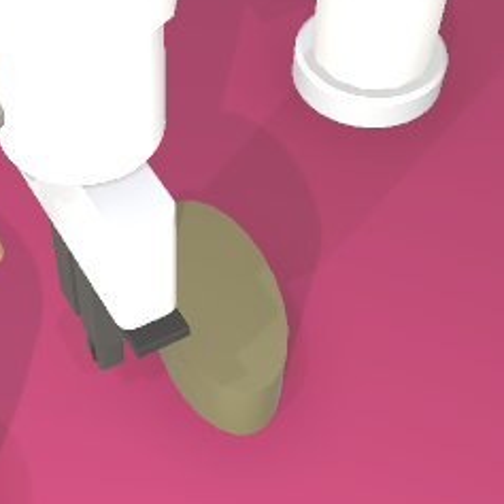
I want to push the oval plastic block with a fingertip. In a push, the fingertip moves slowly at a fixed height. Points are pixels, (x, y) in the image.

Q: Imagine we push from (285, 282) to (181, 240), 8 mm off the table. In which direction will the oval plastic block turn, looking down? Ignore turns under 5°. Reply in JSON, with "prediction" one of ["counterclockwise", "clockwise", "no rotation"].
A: {"prediction": "counterclockwise"}
